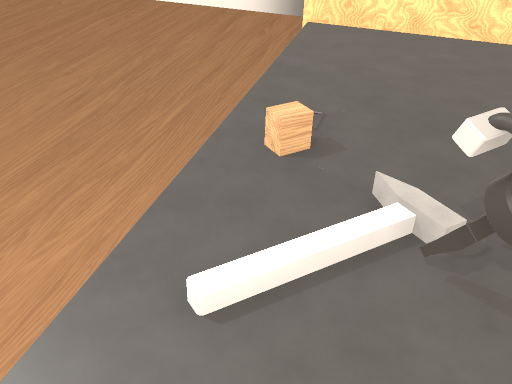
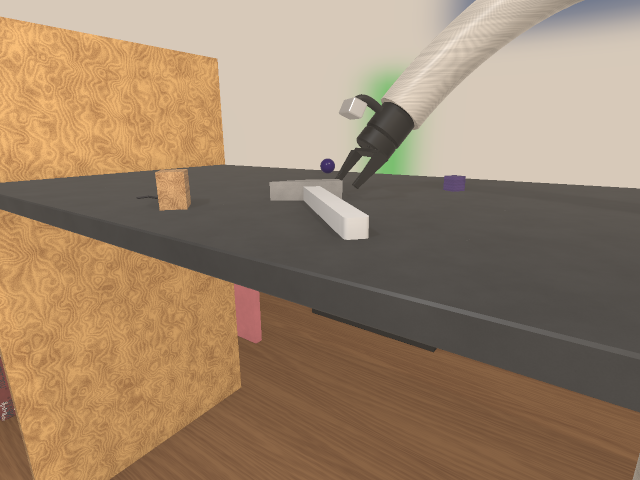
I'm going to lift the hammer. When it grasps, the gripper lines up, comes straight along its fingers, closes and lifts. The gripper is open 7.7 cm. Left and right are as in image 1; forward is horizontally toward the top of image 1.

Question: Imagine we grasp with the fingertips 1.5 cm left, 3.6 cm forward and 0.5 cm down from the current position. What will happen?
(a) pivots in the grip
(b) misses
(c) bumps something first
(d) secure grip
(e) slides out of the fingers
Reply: d
